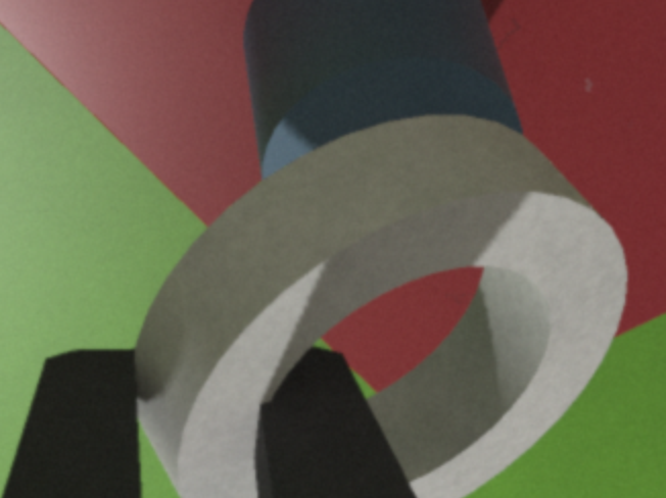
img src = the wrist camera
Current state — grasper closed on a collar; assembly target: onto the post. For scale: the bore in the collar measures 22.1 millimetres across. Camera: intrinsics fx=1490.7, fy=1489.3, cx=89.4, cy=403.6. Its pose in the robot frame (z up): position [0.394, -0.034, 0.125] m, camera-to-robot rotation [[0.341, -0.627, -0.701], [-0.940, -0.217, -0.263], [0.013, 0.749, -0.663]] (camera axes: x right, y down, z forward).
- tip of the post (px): (391, 165)
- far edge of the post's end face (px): (408, 256)
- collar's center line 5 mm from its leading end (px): (382, 358)
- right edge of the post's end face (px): (523, 135)
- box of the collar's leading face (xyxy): [129, 112, 558, 473]
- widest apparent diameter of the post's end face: 265 px
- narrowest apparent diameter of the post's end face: 196 px
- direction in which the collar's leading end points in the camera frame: [-0.36, -0.70, 0.62]
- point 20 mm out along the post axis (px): (433, 349)
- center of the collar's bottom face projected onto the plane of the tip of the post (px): (321, 162)
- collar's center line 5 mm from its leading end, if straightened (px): (357, 362)

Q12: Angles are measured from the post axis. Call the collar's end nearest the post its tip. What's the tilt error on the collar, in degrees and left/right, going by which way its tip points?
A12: 19.5° left

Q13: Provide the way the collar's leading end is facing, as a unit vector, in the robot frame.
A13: [-0.12, 0.33, -0.94]

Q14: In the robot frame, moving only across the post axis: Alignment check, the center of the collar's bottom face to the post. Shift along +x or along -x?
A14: +x

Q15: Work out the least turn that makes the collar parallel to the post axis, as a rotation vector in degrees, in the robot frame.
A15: [-19, -7, 0]

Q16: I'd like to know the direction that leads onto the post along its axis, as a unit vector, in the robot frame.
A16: [0.00, 0.00, -1.00]

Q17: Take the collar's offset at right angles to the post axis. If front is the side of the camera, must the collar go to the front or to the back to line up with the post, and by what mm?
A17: To the back, 1.9 mm.

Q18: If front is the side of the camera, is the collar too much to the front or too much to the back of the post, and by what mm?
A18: Too much to the front, 1.9 mm.
